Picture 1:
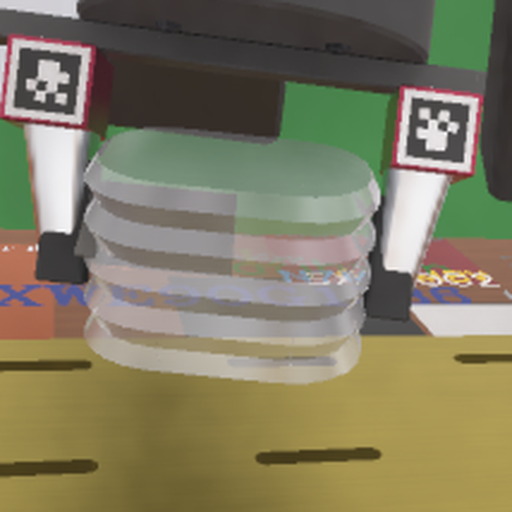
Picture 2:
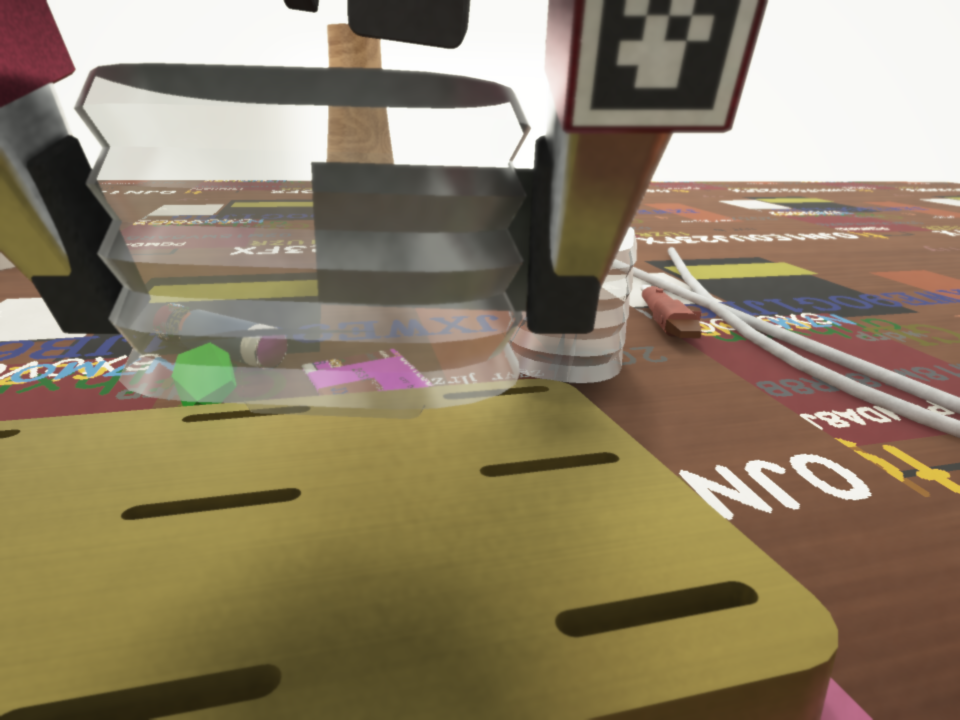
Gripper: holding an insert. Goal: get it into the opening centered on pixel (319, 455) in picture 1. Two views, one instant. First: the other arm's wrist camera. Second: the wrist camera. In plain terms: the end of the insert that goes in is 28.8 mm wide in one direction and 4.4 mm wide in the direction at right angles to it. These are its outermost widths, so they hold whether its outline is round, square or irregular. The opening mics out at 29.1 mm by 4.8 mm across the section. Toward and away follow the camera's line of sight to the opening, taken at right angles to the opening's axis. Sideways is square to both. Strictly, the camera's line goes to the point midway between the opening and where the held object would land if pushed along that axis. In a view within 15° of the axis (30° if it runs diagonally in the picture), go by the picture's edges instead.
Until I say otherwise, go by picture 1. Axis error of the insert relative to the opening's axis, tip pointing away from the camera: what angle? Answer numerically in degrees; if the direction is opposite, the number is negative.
0
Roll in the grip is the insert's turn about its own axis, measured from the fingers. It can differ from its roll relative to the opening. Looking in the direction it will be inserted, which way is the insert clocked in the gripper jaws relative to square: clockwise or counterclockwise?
Clockwise
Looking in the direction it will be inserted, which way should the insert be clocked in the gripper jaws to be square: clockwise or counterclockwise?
Counterclockwise
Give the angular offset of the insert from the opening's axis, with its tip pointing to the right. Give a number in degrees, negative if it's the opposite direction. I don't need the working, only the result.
1
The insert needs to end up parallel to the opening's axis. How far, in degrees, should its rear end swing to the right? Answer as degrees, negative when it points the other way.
1
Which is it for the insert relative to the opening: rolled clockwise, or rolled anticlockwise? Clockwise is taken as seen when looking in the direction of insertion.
Clockwise
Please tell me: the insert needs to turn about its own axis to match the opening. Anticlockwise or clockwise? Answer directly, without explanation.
Anticlockwise
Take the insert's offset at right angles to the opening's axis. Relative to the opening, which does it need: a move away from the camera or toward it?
toward
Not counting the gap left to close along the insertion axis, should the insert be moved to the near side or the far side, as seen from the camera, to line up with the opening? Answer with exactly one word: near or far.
near
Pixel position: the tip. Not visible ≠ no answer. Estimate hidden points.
[223, 365]
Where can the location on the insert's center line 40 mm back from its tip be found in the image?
[234, 192]
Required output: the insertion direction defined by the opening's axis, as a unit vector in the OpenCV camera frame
[-0.13, 0.91, 0.39]
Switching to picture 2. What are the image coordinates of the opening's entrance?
[214, 503]
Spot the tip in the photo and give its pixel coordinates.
[335, 410]
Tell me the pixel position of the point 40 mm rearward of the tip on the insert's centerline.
[321, 144]
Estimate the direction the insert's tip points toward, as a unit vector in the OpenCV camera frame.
[-0.03, 0.95, 0.30]
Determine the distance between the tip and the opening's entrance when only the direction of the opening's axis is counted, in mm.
18.7 mm
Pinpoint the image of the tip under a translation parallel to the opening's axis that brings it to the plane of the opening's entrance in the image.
[343, 512]
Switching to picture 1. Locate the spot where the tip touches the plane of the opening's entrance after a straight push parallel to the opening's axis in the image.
[216, 438]
